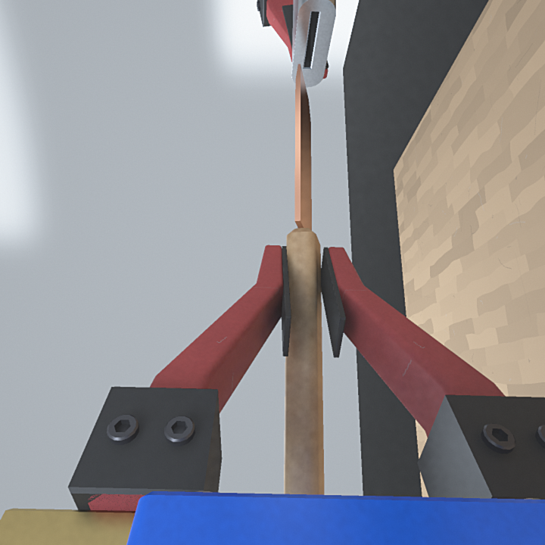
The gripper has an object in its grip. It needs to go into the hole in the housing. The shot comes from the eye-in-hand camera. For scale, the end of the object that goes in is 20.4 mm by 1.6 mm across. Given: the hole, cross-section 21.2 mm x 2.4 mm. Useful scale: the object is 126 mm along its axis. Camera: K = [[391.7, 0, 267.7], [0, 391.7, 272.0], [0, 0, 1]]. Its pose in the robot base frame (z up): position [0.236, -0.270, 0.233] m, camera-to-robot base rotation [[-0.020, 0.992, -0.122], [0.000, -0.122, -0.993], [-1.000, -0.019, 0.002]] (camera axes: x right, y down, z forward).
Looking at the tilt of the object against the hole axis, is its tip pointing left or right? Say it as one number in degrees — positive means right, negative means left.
-1
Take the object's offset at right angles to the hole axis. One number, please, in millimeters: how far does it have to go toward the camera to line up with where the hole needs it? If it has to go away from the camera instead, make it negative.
+8 mm
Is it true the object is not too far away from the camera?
No
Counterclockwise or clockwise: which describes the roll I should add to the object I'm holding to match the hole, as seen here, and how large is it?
Clockwise, 16°.
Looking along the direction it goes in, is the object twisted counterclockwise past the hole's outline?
Yes.
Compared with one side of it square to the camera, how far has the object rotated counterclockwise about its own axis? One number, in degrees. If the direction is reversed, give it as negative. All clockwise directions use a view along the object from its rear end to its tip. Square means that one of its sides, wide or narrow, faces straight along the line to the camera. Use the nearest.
10
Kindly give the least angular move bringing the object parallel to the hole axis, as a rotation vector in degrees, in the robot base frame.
[0, -1, -1]
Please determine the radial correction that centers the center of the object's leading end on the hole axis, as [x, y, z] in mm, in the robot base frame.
[-1.2, 7.8, -1.5]
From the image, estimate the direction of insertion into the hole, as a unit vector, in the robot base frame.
[-0.99, -0.15, -0.02]
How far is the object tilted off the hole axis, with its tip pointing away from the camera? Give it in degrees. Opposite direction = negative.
1
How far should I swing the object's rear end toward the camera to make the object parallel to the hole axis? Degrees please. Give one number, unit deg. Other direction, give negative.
-1
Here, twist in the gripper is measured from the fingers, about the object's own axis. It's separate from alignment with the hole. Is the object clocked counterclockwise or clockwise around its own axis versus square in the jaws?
counterclockwise
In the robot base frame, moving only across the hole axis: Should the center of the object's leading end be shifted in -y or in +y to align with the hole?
+y
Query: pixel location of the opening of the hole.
(311, 42)
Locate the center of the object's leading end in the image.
(303, 82)
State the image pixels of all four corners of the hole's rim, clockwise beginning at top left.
(311, 12), (319, 12), (310, 68), (303, 68)
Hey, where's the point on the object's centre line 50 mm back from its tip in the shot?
(304, 220)
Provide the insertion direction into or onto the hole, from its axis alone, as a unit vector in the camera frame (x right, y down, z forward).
[0.03, -0.96, 0.27]
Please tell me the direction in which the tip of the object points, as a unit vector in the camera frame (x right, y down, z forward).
[0.02, -0.96, 0.29]
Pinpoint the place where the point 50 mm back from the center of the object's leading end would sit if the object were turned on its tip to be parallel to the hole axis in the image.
(302, 221)
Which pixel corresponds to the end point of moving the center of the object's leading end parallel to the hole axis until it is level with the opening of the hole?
(303, 61)
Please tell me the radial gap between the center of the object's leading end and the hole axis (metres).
0.008 m
